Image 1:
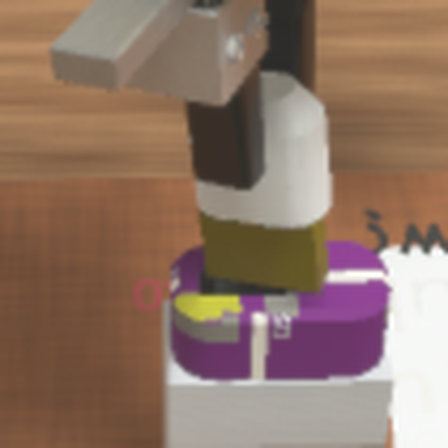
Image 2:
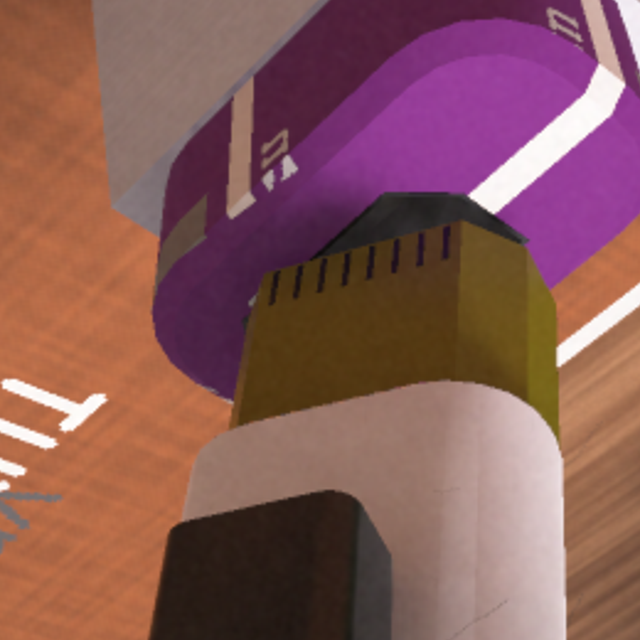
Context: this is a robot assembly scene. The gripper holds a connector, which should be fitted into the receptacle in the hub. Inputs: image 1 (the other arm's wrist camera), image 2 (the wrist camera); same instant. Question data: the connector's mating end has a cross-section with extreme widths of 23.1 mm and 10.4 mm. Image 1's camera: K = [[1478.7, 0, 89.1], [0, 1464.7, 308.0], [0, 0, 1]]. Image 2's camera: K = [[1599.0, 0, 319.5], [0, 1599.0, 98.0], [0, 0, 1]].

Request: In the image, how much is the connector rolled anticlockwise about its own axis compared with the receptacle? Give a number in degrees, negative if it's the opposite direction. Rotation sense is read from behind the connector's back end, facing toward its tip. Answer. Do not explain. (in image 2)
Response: -24.2
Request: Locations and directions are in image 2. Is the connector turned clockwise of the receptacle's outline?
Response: Yes.
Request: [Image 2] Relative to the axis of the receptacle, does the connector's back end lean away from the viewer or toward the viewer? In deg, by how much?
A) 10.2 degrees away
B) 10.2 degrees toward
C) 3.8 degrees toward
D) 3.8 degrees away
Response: D
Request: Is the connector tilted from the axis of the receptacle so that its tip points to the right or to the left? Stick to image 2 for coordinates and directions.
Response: Right
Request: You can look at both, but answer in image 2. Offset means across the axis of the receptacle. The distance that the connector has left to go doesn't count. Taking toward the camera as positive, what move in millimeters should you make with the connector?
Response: -1.7 mm
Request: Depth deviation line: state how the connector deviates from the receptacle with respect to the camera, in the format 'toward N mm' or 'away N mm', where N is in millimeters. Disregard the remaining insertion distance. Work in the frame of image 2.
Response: toward 1.7 mm
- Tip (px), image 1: (271, 269)
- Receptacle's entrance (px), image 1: (258, 276)
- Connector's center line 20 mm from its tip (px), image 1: (262, 188)
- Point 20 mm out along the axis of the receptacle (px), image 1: (263, 196)
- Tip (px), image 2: (389, 291)
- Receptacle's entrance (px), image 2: (367, 294)
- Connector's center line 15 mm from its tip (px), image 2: (374, 447)
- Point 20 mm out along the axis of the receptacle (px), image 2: (377, 492)
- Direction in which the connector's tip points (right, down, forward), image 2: [0.10, -0.62, 0.78]
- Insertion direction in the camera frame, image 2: [-0.01, -0.56, 0.83]
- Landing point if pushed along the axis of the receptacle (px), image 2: (388, 277)
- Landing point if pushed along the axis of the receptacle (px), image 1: (271, 275)
